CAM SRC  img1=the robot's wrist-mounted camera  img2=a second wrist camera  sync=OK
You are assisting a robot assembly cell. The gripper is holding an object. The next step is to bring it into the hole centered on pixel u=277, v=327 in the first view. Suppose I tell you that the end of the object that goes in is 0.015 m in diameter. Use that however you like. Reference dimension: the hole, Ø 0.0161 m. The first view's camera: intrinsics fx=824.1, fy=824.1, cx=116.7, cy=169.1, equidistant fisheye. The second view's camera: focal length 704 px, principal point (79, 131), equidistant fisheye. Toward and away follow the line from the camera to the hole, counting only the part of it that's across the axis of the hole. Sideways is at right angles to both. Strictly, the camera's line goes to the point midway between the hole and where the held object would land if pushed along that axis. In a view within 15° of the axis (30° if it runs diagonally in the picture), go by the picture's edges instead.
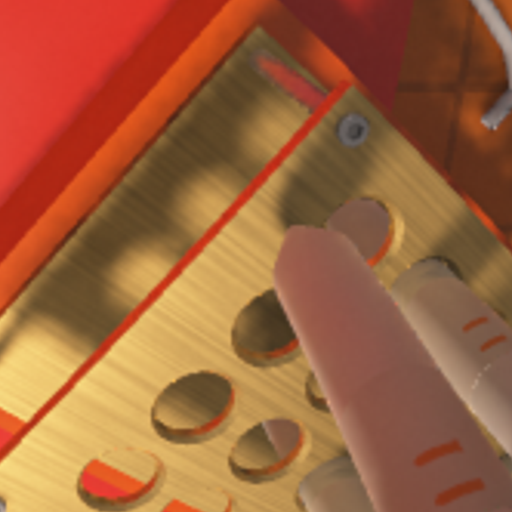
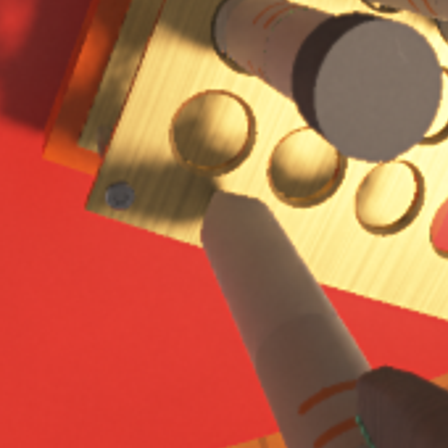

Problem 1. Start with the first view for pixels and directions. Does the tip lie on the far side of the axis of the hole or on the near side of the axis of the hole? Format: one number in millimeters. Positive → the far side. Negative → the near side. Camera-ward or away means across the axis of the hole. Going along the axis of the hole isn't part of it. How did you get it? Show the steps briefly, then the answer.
The first view: tip at (295, 234), hole at (277, 327)
The second view: tip at (220, 198), hole at (308, 168)
Let g be the gap along the axis, d the offset away from the first view's camera, and s the offset to the right in the first view
s ≈ 12.6 mm
In the first view it looks -12.0 mm out along the axis: 0.64 g + 0.76 d - 0.05 s = -12.0
In the second view it looks 16.9 mm across the axis (down is positive): -0.99 d + 0.14 s = 16.9
Solving: g = 0.4 mm, d = -15.3 mm
So: -15.3
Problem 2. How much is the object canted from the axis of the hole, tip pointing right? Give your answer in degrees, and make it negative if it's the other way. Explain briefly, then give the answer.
Tip at (295, 234)
50 mm back along its center line: (396, 410)
If it were straight, that would be at (437, 405)
The difference has a component of 36.6 px left
At about 7.89 px/mm, that's 36.6 / 7.89 = 4.6 mm
Its back end leans asin(4.6 / 50) = 5° that way, so its tip points right
So: +5
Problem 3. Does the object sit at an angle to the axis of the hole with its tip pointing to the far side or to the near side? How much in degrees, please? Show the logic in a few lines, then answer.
Tip at (295, 234)
50 mm back along its center line: (396, 410)
If it were straight, that would be at (437, 405)
The difference has a component of 18.7 px to the near side
At about 4.89 px/mm, that's 18.7 / 4.89 = 3.8 mm
Its back end leans asin(3.8 / 50) = 4° that way, so its tip points to the far side
So: 4° to the far side
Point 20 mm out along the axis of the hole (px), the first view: (319, 391)
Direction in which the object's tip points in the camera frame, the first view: [-0.07, -0.38, 0.92]
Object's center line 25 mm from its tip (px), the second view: (255, 262)
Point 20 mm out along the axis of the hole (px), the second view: (343, 202)
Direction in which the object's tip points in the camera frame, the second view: [-0.07, -0.38, 0.92]
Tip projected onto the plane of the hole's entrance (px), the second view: (220, 197)
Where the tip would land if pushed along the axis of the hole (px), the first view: (294, 233)
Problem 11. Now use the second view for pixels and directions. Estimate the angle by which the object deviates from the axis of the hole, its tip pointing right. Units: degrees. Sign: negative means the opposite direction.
-2
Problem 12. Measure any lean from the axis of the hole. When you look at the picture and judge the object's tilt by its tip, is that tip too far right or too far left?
The tip is too far left.
